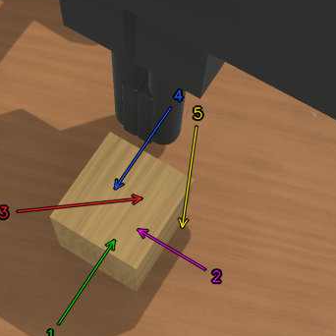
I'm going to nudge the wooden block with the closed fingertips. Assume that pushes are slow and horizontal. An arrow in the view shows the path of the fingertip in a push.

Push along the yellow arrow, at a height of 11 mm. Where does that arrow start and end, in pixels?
From (196, 126) to (182, 227)

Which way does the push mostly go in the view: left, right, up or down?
down

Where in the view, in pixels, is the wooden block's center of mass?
(123, 214)

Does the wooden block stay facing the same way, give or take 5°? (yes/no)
no
